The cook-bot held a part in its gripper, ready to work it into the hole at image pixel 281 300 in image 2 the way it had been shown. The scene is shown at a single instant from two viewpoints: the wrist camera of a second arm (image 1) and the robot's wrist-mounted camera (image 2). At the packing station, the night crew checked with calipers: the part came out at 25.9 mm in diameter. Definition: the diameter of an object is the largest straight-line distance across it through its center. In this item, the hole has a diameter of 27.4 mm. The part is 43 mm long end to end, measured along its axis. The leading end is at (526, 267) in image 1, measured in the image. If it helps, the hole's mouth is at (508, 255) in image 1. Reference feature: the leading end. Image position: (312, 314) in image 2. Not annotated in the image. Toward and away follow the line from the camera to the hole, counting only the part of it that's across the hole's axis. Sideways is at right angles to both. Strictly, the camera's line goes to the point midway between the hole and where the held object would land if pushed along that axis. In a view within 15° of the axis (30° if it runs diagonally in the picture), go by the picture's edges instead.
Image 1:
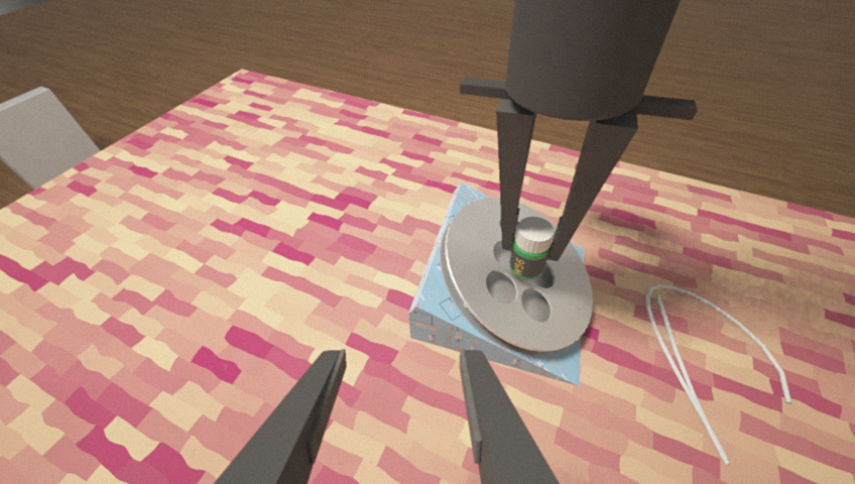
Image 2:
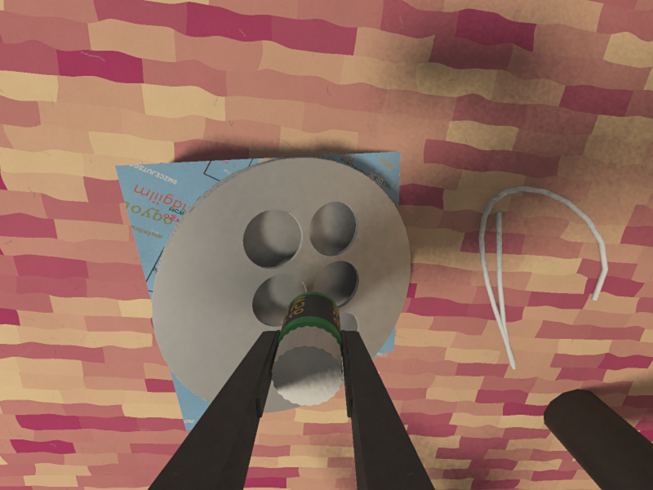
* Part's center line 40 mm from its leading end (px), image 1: (535, 231)
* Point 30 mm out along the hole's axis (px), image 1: (530, 235)
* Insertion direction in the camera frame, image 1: [-0.37, 0.51, 0.78]
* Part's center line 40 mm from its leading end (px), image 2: (307, 371)
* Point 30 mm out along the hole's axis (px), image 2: (304, 333)
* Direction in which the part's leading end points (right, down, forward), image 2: [0.00, -0.26, 0.97]
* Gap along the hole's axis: 6.2 mm
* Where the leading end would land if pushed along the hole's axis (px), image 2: (308, 308)
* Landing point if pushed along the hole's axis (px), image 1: (521, 271)

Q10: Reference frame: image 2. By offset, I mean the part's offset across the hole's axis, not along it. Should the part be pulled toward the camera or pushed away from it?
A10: pulled

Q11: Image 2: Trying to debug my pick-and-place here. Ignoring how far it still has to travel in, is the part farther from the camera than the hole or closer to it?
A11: Farther

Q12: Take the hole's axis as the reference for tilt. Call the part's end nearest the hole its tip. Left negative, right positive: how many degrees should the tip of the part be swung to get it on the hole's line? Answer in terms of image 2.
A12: -22°

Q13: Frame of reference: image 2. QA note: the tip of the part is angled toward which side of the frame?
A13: Right

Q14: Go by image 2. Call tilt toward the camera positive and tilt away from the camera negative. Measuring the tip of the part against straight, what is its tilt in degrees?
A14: -15°

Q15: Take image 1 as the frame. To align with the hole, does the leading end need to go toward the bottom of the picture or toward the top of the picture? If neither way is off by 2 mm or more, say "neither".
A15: Up

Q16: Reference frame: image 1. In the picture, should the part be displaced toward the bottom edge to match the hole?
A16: No
